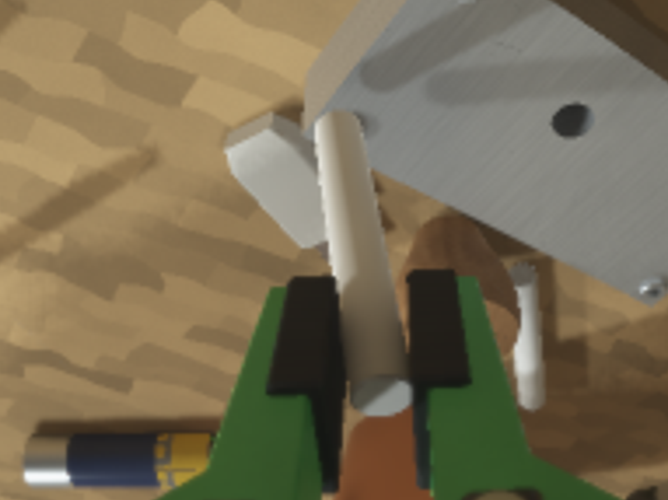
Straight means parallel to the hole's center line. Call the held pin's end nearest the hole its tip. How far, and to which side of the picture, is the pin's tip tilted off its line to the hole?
7° to the left
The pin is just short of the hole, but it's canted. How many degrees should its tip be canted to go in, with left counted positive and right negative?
-7°
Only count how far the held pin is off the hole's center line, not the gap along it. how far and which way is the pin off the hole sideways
41.7 mm left
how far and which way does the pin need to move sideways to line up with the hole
41.7 mm right
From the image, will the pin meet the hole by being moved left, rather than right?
No
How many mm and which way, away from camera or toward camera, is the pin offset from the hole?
13.1 mm toward the camera.
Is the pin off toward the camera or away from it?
toward
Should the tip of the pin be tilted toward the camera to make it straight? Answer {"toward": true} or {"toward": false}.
{"toward": true}
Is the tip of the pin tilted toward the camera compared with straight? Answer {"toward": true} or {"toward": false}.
{"toward": false}
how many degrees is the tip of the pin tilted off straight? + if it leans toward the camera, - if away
-4°
